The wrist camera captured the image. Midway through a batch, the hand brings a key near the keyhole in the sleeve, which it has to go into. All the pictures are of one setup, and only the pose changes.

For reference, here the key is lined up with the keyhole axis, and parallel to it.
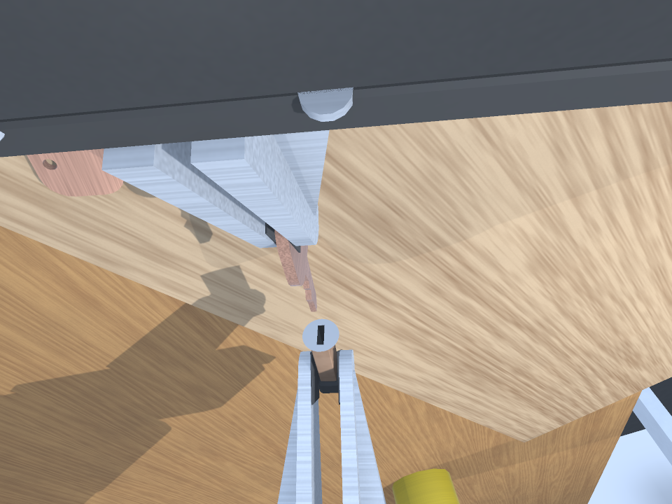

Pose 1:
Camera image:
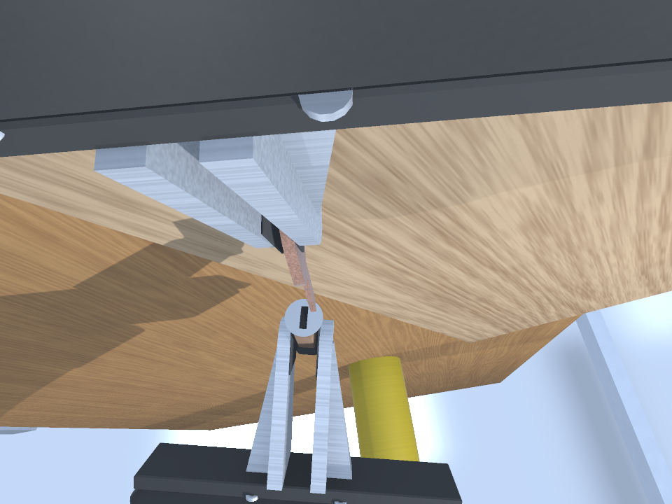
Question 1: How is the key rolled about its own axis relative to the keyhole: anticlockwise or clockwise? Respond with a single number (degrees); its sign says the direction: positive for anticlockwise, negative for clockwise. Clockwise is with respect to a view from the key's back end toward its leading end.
11

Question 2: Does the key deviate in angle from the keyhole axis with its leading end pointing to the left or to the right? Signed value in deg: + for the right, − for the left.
6

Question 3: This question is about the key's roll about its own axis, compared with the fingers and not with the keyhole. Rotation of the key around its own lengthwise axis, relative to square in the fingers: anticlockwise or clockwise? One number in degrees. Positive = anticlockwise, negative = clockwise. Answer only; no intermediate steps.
7

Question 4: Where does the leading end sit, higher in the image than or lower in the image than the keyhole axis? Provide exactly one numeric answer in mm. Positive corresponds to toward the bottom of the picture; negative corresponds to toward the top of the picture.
-1

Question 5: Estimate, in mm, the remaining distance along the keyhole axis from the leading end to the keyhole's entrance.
Can't tell exactly from nearly end-on: roughly 3 to 18 mm. A side view would help.

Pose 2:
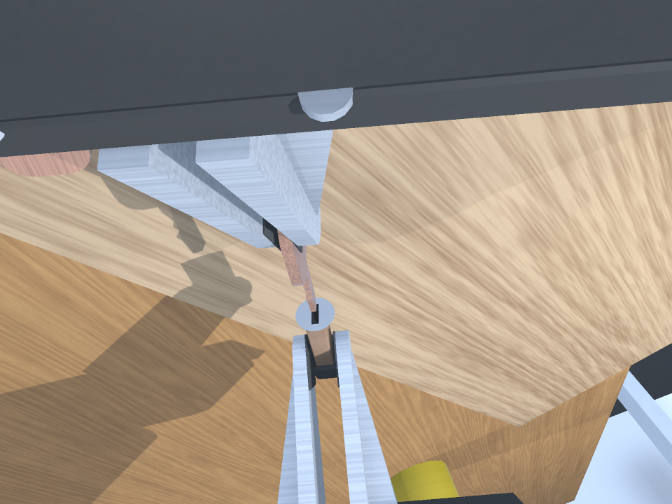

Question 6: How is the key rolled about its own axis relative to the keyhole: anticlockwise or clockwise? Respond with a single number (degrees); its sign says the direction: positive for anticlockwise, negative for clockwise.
0

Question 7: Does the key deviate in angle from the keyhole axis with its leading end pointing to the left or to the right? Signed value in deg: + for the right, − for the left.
0

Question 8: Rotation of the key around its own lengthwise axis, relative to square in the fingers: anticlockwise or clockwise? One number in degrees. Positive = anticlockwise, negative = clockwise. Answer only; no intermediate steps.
4

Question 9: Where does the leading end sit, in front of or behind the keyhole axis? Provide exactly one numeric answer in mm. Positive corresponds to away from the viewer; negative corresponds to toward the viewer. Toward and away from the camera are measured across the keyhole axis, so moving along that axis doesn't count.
0

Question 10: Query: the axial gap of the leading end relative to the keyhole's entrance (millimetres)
3 mm

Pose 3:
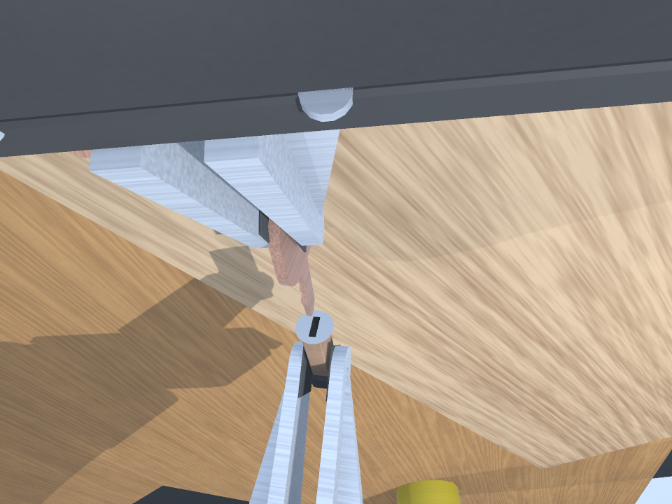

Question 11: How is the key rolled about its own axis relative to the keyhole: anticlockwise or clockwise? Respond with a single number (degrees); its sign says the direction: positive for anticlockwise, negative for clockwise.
-2

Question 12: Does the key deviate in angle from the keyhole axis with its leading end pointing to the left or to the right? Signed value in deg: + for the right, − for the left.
-3

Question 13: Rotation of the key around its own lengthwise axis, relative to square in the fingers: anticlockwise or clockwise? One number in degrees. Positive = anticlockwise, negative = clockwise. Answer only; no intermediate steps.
-11

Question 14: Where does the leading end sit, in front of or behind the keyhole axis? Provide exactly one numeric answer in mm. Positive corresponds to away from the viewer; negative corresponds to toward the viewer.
0

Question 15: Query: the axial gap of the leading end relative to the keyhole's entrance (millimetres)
9 mm

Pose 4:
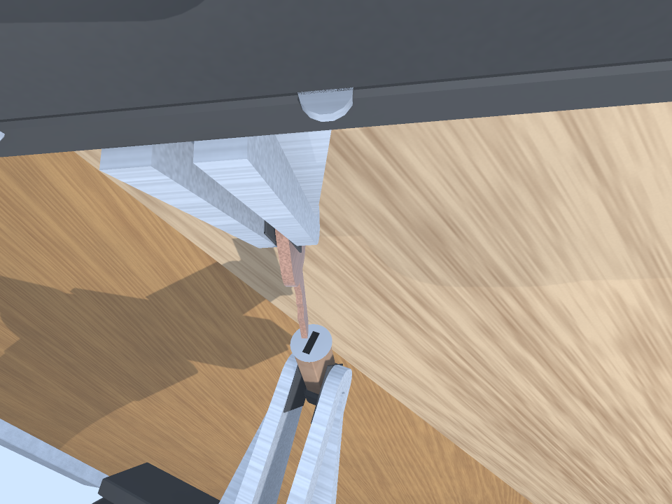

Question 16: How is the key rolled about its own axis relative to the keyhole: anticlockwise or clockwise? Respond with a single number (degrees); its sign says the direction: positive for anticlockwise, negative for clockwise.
22

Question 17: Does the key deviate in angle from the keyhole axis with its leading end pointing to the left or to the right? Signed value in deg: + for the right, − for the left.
-8

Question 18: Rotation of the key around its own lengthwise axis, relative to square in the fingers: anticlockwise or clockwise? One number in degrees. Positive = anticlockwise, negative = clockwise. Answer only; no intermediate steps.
0

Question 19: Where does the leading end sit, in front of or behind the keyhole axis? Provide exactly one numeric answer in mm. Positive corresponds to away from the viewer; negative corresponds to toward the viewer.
1

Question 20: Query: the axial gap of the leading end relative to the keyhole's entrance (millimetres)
4 mm

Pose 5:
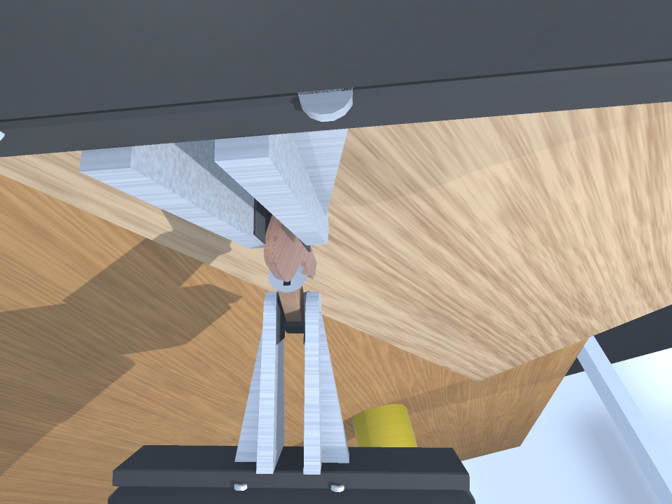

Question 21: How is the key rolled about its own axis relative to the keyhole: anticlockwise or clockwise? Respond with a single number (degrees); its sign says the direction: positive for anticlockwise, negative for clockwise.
-17

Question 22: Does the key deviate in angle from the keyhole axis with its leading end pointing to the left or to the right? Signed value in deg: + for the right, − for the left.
6

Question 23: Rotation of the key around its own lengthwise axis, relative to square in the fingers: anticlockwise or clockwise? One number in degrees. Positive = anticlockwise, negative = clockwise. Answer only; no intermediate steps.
-18

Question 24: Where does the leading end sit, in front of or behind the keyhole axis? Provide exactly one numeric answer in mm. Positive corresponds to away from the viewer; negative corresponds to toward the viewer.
-2

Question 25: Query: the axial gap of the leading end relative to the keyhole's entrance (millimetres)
0 mm

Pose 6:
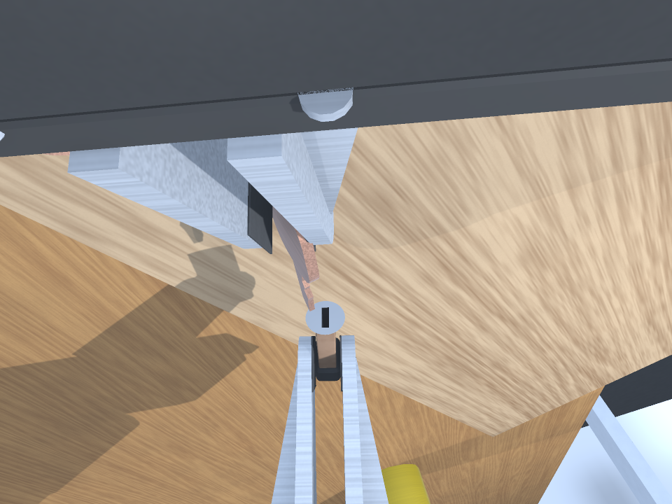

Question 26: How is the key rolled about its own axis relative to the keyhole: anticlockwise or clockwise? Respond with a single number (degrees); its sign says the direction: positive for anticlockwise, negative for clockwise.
26

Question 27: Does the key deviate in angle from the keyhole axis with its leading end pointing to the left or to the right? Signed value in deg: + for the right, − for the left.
5

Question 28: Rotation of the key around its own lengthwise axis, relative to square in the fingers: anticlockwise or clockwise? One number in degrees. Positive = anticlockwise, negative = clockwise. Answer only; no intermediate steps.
28

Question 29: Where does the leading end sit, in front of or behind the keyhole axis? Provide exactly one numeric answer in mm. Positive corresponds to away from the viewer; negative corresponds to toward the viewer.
1

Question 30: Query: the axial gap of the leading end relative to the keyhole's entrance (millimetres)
5 mm

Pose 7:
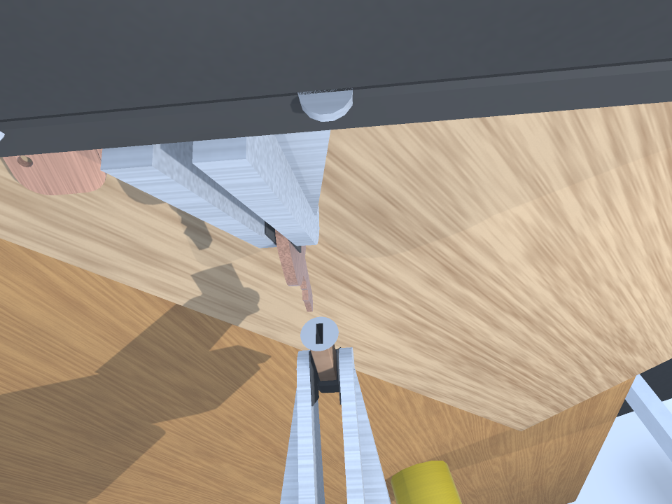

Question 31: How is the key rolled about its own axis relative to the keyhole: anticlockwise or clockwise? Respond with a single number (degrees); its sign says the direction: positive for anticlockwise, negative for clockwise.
-2

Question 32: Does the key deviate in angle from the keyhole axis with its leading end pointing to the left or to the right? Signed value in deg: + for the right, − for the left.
-2

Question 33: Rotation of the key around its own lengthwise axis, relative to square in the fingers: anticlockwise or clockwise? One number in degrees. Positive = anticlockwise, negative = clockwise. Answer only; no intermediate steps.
0

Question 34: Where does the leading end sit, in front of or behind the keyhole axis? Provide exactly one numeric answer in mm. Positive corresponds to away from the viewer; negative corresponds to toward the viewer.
3

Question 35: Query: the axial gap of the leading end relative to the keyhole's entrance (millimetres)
11 mm
